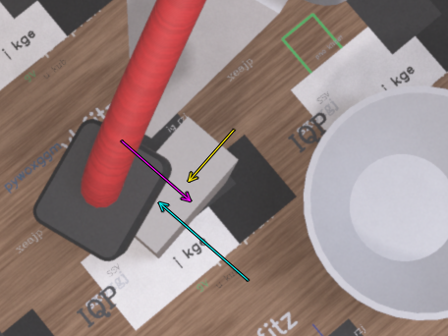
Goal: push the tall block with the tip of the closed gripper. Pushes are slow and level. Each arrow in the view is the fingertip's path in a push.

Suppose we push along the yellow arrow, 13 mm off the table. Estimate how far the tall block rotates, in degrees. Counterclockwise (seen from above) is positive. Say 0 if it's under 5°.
0
